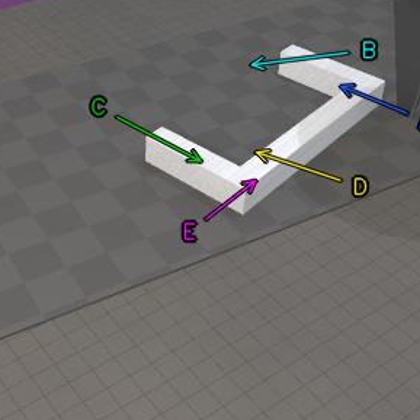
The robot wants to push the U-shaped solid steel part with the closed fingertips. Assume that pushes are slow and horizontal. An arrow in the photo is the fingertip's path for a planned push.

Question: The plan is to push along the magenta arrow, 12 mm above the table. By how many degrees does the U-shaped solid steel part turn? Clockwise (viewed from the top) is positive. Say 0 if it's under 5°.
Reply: 0
